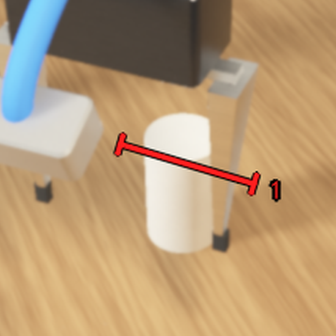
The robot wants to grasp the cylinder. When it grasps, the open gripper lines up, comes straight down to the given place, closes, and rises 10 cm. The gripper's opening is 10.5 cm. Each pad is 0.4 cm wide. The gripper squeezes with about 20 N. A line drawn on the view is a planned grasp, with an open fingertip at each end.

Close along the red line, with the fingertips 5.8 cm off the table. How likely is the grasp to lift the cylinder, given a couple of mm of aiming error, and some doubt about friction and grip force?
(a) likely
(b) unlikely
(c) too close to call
a
